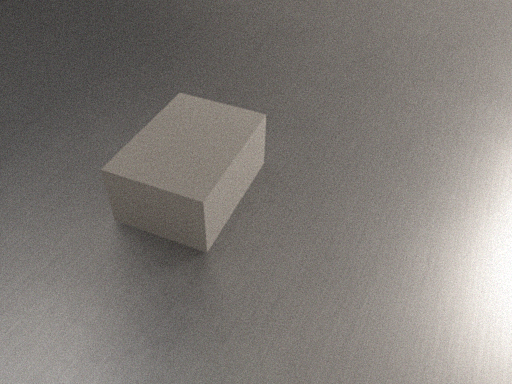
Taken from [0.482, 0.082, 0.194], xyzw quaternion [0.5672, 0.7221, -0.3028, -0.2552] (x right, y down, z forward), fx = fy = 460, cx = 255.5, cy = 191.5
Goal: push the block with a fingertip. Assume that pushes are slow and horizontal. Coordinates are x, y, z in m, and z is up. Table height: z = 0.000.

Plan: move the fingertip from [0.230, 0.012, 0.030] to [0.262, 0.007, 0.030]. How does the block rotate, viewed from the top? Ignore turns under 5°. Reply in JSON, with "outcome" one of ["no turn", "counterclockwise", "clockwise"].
{"outcome": "no turn"}
